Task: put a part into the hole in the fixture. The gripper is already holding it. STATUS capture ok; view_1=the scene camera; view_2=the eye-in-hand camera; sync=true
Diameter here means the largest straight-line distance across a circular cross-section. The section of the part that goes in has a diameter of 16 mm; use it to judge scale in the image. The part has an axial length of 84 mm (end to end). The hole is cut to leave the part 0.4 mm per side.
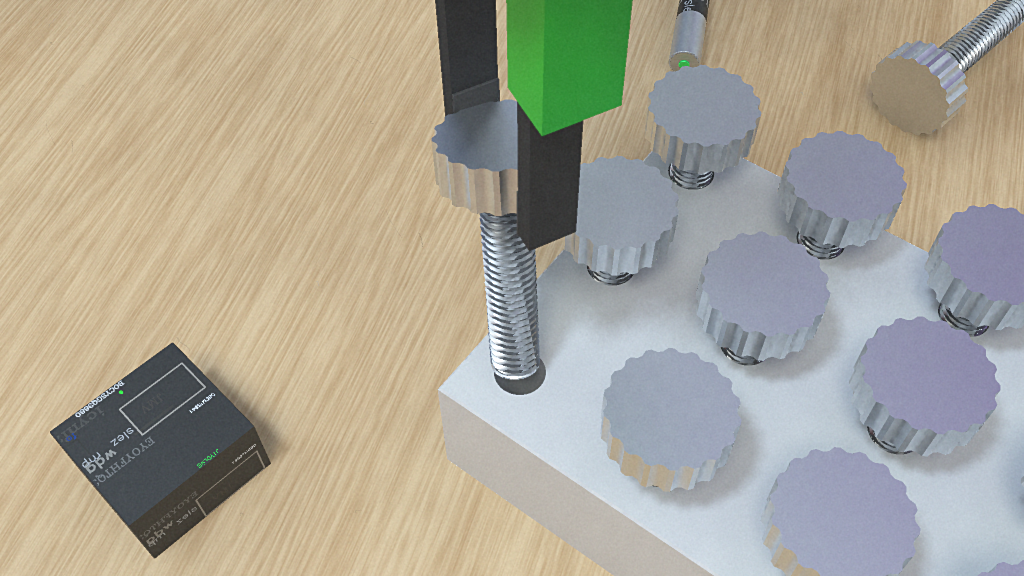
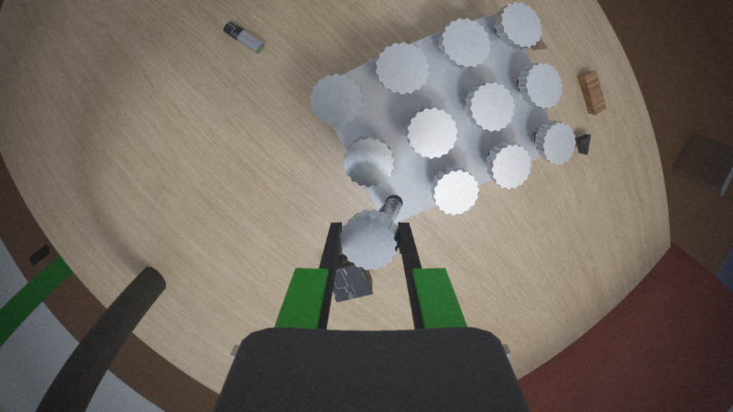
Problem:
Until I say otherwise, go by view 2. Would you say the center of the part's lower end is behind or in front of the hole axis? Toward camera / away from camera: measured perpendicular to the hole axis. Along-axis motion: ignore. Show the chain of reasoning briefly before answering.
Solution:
View 2: leading end at (393, 206), hole at (393, 203)
View 1: leading end at (515, 364), hole at (519, 372)
Let g be the gap along the axis, d the offset away from view 2's camera, and s the offset to the right in view 2
s ≈ -1.3 mm
In view 2 it looks 2.5 mm out along the axis: 0.4 g + 0.92 d + 0.01 s = 2.5
In view 1 it looks 2.6 mm out along the axis: 0.5 g - 0.55 d - 0.67 s = 2.6
Solving: g = 4.4 mm, d = 0.8 mm
Answer: behind

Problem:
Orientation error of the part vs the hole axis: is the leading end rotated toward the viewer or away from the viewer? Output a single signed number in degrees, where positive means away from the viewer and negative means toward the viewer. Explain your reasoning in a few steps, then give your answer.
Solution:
Leading end at (393, 206)
50 mm back along its center line: (380, 225)
If it were straight, that would be at (398, 232)
The difference has a component of 9.4 px toward the viewer
At about 1.18 px/mm, that's 9.4 / 1.18 = 8.0 mm
Its tail end leans asin(8.0 / 50) = 9° that way, so its leading end points away from the viewer
Answer: +9

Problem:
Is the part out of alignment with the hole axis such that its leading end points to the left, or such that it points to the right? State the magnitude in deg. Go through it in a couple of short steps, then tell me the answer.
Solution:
Leading end at (393, 206)
50 mm back along its center line: (380, 225)
If it were straight, that would be at (398, 232)
The difference has a component of 16.5 px to the left
At about 1.34 px/mm, that's 16.5 / 1.34 = 12.3 mm
Its tail end leans asin(12.3 / 50) = 14° that way, so its leading end points to the right
Answer: 14 deg right
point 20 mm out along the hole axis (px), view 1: (519, 339)
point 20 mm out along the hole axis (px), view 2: (395, 212)
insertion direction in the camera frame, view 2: [0.00, -0.38, 0.92]
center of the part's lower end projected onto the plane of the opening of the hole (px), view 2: (392, 204)
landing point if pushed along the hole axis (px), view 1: (515, 370)
